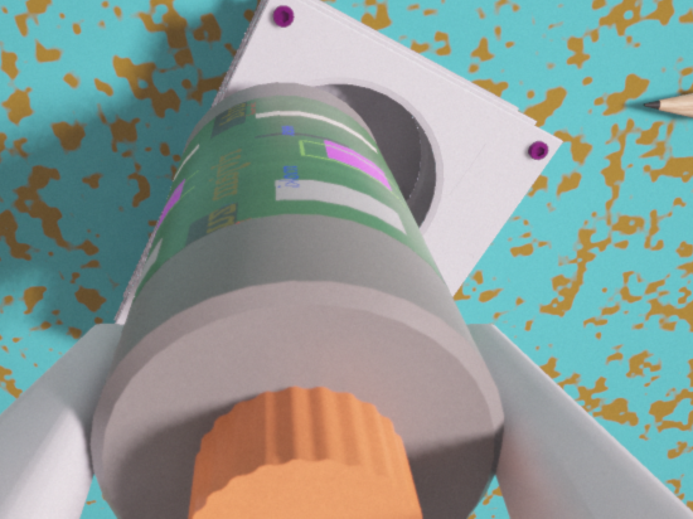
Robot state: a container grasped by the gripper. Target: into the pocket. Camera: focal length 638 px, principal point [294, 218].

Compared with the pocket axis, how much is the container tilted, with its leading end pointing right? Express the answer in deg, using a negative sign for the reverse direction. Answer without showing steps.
0

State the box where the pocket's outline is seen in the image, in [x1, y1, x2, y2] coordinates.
[230, 84, 436, 276]

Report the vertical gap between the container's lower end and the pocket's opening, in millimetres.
9.3

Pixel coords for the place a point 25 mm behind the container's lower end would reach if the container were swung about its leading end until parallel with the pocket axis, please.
[283, 217]

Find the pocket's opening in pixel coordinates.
[334, 187]

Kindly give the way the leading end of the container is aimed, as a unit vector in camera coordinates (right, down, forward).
[-0.04, -0.43, 0.90]

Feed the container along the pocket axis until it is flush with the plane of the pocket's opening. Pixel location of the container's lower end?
[280, 168]

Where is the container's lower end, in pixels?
[281, 180]

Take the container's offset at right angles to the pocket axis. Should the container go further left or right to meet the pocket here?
right

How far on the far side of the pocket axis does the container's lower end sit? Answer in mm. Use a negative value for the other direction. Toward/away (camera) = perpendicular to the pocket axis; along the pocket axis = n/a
-8.7

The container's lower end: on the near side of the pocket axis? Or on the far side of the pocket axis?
near side

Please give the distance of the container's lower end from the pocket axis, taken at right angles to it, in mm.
17.3
